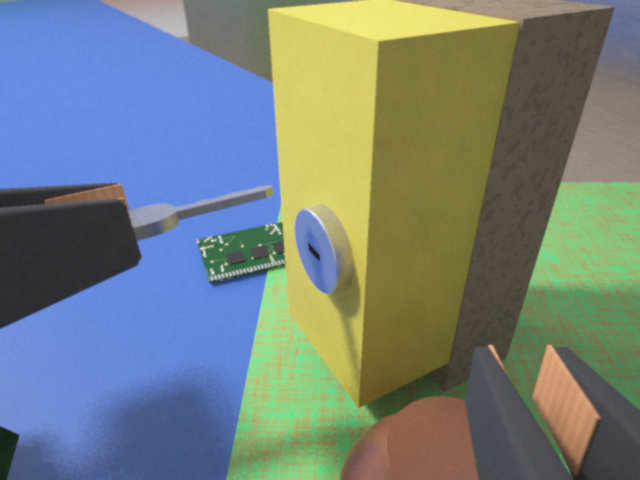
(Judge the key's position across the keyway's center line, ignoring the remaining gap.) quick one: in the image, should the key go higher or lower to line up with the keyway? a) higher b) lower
b
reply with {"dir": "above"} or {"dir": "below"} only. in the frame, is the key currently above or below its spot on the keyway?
{"dir": "above"}
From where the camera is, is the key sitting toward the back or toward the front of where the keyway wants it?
front
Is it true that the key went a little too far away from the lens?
No
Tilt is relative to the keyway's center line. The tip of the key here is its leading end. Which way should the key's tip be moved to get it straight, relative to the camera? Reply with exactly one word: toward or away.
away
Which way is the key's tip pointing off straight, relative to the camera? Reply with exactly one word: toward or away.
toward
